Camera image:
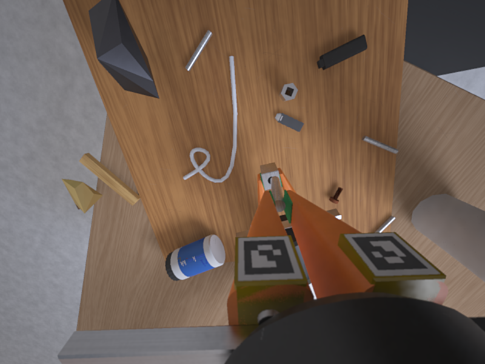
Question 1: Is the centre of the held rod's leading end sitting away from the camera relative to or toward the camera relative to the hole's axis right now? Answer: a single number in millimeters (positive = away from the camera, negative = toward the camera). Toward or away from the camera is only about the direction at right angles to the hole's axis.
-5

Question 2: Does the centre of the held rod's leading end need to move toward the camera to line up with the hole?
No

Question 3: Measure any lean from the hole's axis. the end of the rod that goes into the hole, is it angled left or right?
right

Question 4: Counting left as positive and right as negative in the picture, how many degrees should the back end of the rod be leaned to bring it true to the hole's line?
-3°

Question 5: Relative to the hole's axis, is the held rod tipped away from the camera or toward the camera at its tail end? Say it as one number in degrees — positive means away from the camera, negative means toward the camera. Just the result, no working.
-5

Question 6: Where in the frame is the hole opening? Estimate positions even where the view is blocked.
(271, 180)

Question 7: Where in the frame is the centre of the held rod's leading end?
(274, 180)

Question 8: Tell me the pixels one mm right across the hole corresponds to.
1.1

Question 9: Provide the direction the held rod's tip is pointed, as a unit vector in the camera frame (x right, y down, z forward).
[0.12, -0.27, 0.95]

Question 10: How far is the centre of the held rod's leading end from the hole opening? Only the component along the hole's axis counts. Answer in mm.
Unclear at this size: about 10 to 30 mm. A closer look would settle it.

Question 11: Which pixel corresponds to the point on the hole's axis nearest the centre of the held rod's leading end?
(273, 186)
